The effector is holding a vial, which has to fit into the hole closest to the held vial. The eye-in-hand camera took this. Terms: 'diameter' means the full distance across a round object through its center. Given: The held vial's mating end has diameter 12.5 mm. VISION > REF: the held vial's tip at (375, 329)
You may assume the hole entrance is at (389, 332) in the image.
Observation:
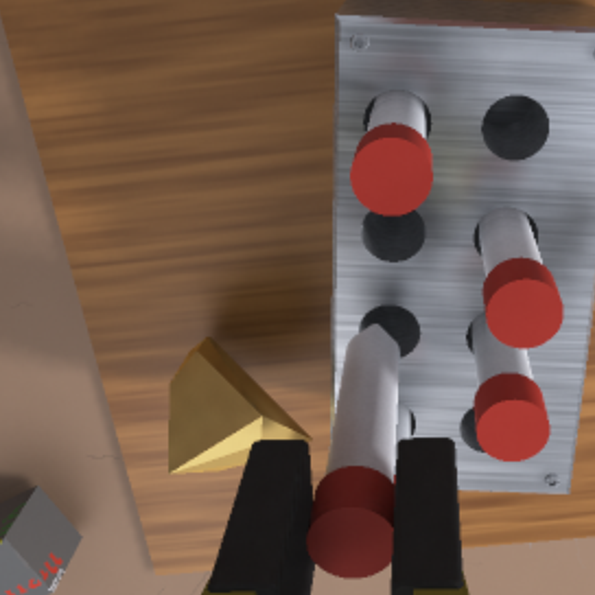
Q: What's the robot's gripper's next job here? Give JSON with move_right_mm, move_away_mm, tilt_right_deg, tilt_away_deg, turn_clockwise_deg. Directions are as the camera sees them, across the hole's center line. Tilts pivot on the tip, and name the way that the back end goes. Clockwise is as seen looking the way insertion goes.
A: {"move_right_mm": 3.5, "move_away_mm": 2.3, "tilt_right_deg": 0, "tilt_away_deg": -1, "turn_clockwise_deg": 0}
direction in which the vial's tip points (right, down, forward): [0.00, -0.36, 0.93]
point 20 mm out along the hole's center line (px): (386, 376)
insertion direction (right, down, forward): [0.00, -0.34, 0.94]
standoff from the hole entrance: 3.2 mm
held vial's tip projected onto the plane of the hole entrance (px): (376, 323)
